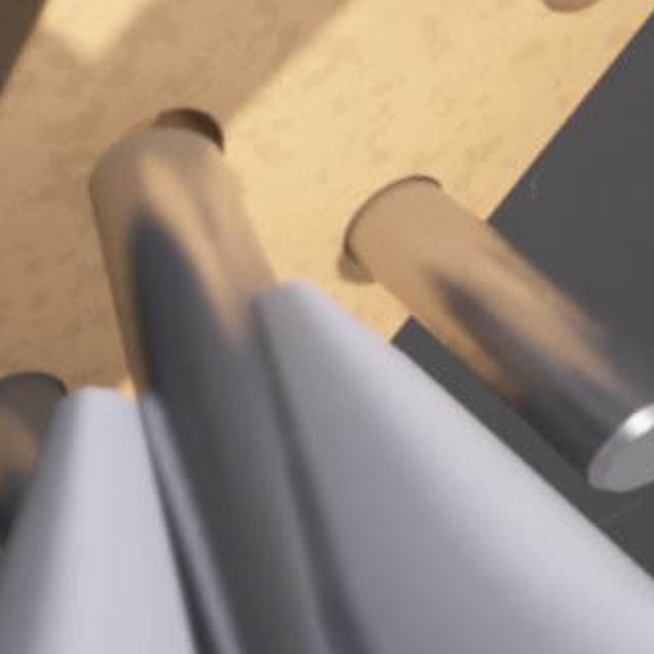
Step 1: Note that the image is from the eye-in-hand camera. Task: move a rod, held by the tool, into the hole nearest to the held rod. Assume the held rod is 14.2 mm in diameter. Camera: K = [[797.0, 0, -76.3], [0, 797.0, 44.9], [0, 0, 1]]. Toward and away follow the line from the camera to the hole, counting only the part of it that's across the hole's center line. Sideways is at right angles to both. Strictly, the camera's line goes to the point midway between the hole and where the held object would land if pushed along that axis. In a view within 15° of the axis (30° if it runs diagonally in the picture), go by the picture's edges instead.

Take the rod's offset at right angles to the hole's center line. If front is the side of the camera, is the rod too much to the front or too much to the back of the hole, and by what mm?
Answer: Too much to the front, 4.3 mm.

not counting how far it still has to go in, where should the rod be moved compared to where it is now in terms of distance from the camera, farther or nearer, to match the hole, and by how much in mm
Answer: farther, 4.3 mm

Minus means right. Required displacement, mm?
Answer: -1.4 mm

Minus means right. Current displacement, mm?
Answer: 1.4 mm

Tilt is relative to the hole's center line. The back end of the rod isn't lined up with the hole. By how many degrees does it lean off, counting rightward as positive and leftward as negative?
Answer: -16°

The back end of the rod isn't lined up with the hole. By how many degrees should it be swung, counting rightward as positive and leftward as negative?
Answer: +16°
